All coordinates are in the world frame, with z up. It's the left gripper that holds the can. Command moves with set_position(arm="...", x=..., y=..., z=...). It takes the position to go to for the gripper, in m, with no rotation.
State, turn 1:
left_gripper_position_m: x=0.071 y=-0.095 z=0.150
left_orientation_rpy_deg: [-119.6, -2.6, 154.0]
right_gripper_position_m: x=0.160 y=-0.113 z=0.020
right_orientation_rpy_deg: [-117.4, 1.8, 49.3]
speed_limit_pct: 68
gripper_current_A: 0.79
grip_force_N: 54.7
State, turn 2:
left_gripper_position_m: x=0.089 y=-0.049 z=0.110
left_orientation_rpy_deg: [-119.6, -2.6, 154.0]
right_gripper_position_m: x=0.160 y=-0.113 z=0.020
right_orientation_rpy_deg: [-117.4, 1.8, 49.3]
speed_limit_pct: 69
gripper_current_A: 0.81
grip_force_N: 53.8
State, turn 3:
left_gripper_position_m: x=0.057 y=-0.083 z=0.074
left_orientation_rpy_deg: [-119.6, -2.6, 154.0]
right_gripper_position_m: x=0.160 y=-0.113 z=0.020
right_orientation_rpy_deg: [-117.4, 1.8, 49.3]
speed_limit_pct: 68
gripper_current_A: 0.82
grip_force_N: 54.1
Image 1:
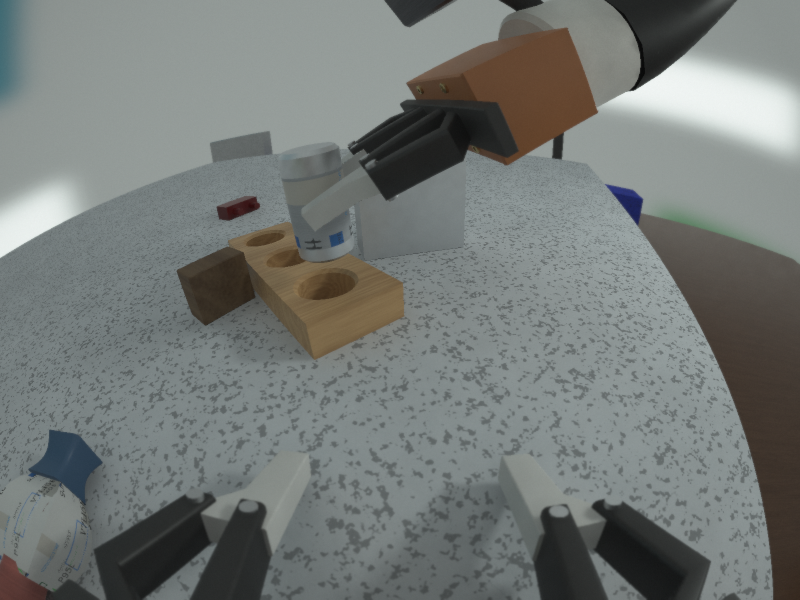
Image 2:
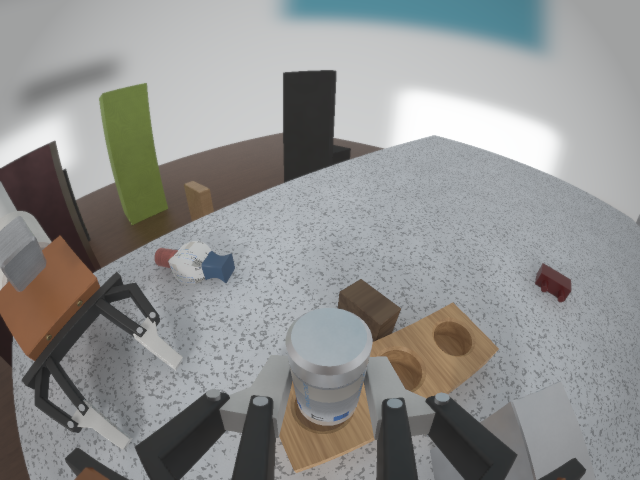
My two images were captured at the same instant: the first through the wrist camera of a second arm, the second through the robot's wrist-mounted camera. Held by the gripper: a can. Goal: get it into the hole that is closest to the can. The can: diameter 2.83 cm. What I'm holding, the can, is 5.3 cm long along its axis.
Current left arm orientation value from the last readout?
[-119.6, -2.6, 154.0]
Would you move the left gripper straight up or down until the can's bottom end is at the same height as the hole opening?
set_position(arm="left", x=0.057, y=-0.083, z=0.058)
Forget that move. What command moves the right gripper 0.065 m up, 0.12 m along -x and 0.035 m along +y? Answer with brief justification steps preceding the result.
Now at x=0.160 y=-0.113 z=0.020
Move by x=-0.120 y=0.035 z=0.065
x: 0.160 - 0.120 = 0.040
y: -0.113 + 0.035 = -0.078
z: 0.020 + 0.065 = 0.085
=> set_position(arm="right", x=0.040, y=-0.078, z=0.085)
